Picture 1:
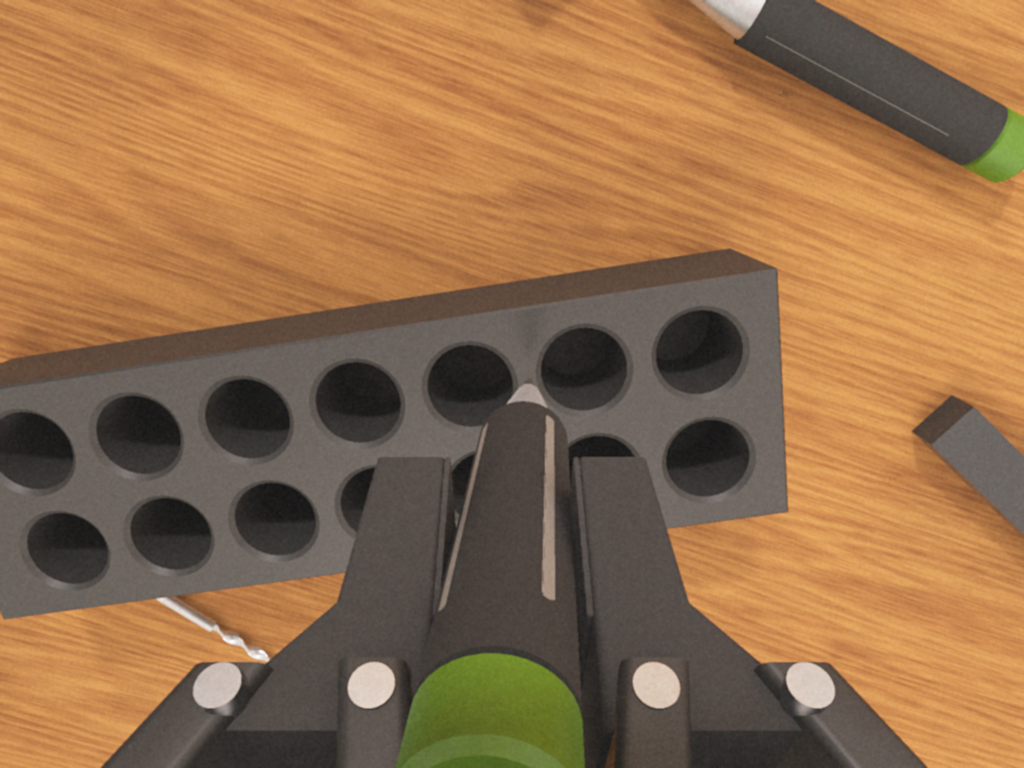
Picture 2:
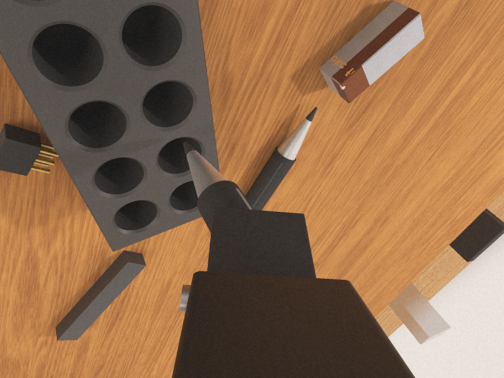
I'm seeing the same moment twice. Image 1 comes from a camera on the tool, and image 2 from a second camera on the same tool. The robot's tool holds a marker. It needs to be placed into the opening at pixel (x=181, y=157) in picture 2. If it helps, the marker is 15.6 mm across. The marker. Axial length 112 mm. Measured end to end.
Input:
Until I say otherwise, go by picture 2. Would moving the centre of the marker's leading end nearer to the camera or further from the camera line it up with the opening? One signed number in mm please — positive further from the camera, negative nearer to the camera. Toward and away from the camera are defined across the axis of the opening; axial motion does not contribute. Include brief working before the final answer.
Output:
Picture 2: leading end at (185, 143), opening at (181, 157)
Picture 1: leading end at (529, 381), opening at (584, 371)
Let g be the gap along the axis, d the offset away from picture 2's camera, and s the offset to the right in picture 2
s ≈ 4.4 mm
In picture 2 it looks -4.5 mm out along the axis: 0.68 g + 0.73 d - 0.01 s = -4.5
In picture 1 it looks -12.2 mm across the axis (right is positive): 1.0 d - 0.02 s = -12.2
Solving: g = 6.4 mm, d = -12.1 mm
=> 12.1
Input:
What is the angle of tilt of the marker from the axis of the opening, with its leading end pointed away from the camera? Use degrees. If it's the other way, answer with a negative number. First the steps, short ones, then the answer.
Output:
If it were straight, the marker would be seen about 41° from end-on
It's seen about 38° from end-on
Its back end leans 41 - 38 = 3° nearer to the camera, so its leading end points further from the camera
=> 3
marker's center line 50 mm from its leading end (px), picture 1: (519, 478)
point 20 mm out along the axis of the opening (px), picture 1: (594, 399)
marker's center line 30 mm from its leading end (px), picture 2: (212, 189)
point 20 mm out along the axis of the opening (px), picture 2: (197, 187)
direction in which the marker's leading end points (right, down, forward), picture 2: [-0.44, -0.61, 0.66]
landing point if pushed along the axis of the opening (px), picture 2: (179, 134)
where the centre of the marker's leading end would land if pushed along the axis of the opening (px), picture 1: (528, 372)
